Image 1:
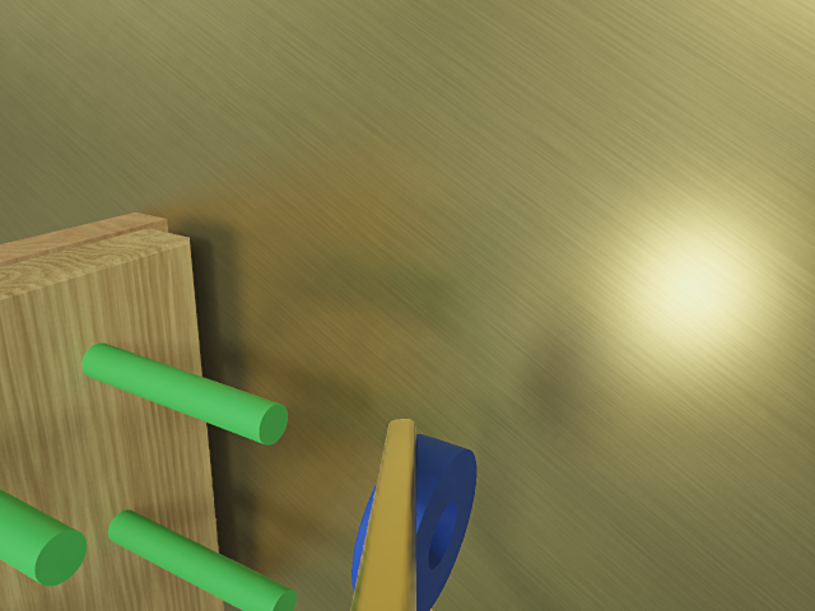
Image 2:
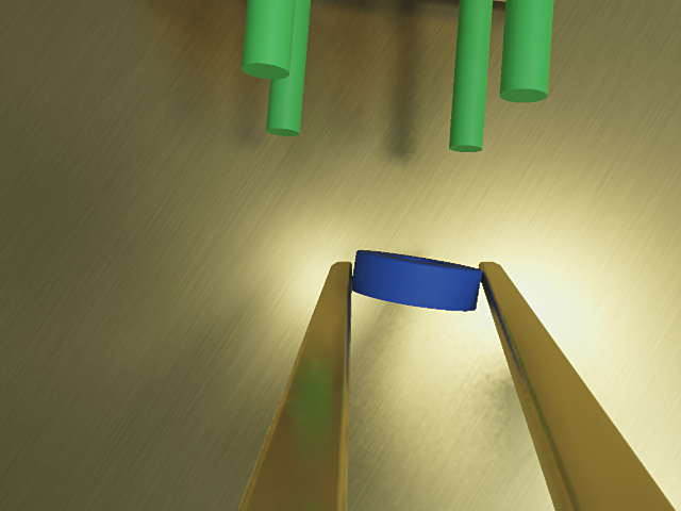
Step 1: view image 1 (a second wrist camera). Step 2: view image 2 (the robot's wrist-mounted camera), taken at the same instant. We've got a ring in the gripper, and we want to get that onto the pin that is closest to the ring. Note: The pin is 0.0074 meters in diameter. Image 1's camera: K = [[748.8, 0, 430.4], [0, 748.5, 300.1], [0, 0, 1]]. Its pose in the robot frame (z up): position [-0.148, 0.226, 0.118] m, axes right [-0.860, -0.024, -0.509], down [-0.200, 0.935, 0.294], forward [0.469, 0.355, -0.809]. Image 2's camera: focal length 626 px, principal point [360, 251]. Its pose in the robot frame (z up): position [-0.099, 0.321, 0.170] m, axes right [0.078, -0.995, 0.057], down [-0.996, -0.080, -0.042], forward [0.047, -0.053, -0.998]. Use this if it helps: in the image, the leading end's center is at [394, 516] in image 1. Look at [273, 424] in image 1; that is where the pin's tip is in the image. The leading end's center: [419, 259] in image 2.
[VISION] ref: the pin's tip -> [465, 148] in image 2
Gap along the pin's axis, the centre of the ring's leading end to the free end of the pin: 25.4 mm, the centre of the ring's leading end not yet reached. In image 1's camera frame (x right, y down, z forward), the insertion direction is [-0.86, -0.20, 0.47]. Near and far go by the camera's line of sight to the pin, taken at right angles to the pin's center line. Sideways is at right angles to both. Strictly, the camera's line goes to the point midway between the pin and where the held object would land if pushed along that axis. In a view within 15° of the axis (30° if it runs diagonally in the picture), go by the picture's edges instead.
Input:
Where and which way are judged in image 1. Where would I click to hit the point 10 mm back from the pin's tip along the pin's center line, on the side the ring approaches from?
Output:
[319, 441]
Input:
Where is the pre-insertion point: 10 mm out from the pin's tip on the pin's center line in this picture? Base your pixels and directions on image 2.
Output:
[462, 193]
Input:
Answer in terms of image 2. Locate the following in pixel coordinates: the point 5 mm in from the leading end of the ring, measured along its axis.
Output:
[415, 282]
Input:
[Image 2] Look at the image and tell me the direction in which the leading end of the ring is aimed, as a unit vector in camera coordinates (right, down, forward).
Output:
[0.15, -0.99, -0.05]
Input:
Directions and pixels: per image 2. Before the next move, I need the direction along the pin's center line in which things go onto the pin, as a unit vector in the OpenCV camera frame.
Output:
[0.08, -1.00, 0.05]
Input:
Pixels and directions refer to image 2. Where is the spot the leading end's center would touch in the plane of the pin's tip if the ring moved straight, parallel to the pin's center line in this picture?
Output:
[427, 144]
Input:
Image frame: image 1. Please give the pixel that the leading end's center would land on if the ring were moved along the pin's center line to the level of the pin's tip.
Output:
[274, 468]
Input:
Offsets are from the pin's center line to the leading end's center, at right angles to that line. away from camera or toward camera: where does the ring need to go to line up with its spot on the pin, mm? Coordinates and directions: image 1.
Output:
toward camera, 5.1 mm
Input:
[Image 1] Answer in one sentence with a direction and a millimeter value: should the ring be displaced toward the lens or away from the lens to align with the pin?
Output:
It should be displaced 5.1 mm toward the lens.
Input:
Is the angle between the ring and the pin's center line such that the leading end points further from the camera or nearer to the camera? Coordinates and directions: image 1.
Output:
nearer
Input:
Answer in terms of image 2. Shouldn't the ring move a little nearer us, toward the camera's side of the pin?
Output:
No
